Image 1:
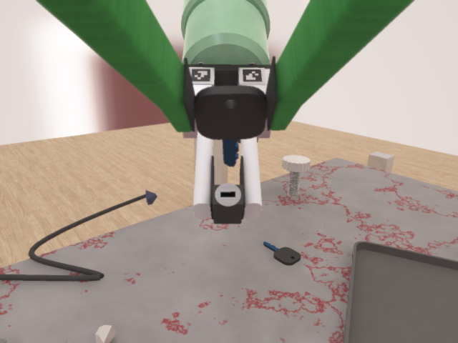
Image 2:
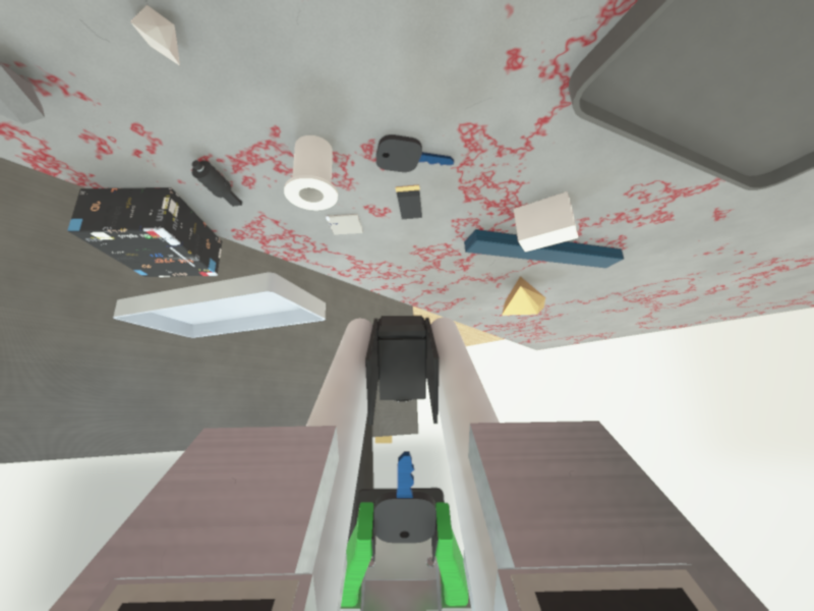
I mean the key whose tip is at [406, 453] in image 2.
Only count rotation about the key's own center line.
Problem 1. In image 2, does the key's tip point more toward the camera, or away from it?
toward
